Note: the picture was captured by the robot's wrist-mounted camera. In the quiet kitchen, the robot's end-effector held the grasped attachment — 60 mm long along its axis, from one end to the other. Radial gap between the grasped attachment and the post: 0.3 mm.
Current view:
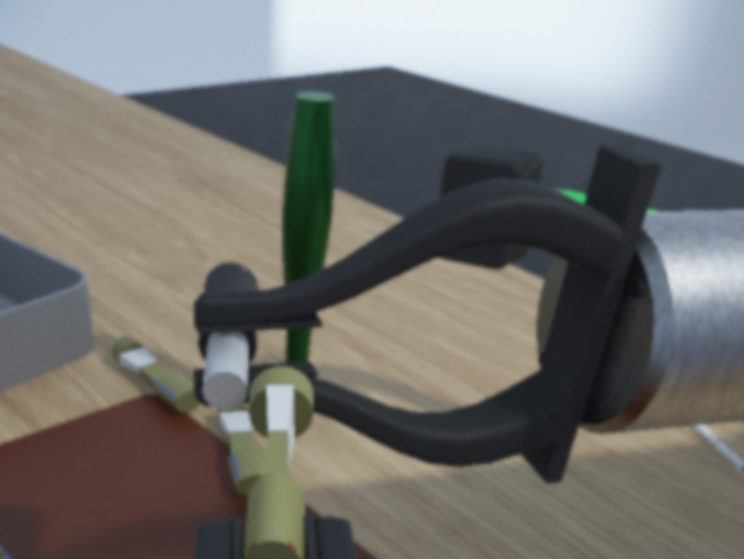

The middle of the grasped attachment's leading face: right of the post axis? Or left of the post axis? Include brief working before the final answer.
Leading end at (281, 393), post at (225, 391)
Gap along the axis ≈ 1.1 mm
Pushed straight on, it lands at (281, 391)
Its miss has a component of 56.5 px right
Scale that way ≈ 4.39 px/mm
Offset = 56.5 / 4.39 = 12.9 mm
Answer: right
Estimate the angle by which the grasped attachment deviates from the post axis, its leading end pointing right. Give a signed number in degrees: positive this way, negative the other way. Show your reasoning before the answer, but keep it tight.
Leading end at (281, 393)
50 mm back along its center line: (275, 537)
If it were straight, that would be at (288, 534)
The difference has a component of 12.9 px left
At about 5.55 px/mm, that's 12.9 / 5.55 = 2.3 mm
Its back end leans asin(2.3 / 50) = 3° that way, so its leading end points right
Answer: 3
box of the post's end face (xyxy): [203, 371, 246, 409]
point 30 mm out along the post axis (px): (220, 466)
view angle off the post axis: 30 degrees
